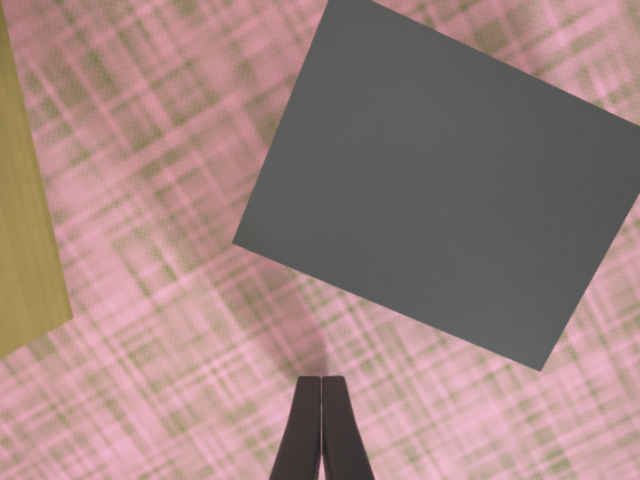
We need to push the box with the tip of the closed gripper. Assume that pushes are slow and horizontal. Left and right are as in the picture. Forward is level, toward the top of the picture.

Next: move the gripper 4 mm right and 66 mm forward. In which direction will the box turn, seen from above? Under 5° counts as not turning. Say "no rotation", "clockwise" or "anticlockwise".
clockwise

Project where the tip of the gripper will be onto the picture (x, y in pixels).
[333, 214]

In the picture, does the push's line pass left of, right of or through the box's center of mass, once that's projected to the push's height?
Left of it

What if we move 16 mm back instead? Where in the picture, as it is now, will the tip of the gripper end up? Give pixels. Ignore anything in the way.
[321, 435]

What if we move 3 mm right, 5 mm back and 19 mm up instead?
[331, 444]

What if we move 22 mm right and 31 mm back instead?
[379, 469]
